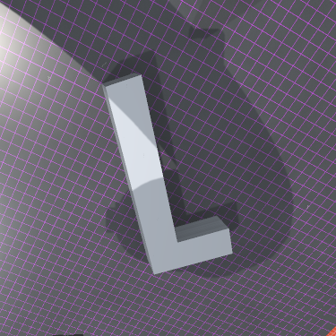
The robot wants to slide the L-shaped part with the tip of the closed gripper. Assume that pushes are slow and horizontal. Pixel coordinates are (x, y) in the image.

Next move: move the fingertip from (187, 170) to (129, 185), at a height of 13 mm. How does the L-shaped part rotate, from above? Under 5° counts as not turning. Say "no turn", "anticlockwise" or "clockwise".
anticlockwise

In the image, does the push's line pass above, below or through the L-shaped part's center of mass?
Above it

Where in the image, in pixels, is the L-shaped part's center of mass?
(157, 194)

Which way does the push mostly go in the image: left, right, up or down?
left
